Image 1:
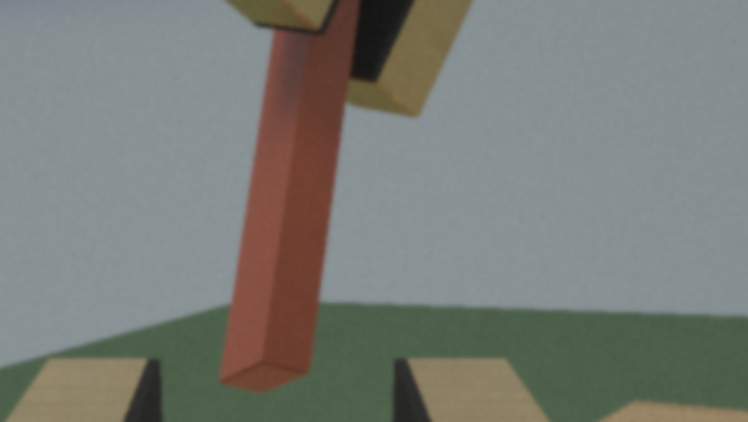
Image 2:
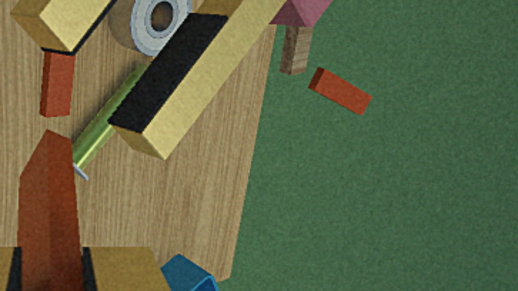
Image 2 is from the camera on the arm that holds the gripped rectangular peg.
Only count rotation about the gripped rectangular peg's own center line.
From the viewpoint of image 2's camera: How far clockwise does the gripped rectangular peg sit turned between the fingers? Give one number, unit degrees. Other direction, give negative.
27

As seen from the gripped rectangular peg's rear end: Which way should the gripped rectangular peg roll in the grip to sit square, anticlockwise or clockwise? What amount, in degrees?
anticlockwise, 27°

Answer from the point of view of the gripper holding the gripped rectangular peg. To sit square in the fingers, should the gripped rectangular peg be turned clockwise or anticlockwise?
anticlockwise
